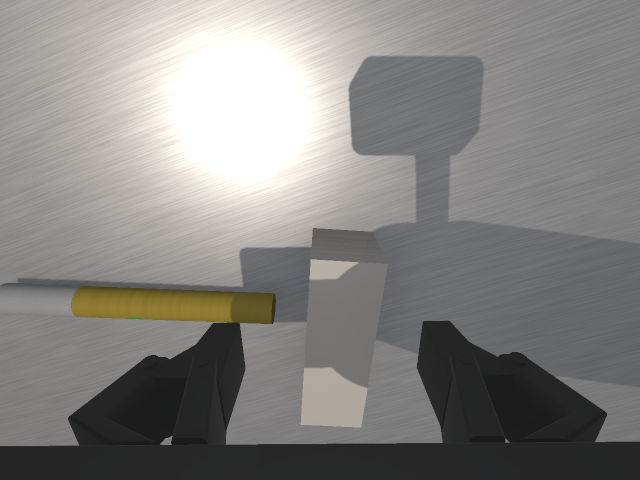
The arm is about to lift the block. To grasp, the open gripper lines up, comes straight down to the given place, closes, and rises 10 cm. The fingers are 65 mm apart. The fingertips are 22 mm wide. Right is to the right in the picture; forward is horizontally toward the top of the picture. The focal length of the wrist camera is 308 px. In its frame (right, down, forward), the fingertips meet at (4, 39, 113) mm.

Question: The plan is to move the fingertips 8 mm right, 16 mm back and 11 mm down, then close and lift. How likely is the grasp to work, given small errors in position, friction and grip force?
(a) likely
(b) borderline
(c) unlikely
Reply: c

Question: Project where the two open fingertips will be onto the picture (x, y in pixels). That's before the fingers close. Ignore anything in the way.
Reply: (270, 359) and (424, 358)

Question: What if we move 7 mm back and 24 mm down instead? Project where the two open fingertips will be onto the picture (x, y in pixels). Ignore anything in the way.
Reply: (256, 322) and (401, 320)

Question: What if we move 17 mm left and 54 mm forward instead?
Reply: (170, 206) and (383, 203)

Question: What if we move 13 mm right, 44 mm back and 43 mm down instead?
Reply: (292, 356) and (410, 355)

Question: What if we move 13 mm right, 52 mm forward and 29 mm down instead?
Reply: (279, 189) and (445, 187)

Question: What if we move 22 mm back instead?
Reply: (247, 391) and (413, 390)

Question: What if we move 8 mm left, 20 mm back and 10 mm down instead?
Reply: (233, 368) and (387, 367)

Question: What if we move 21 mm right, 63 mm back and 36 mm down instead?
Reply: (305, 394) and (423, 393)

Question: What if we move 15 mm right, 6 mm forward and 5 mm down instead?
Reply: (283, 324) and (457, 323)
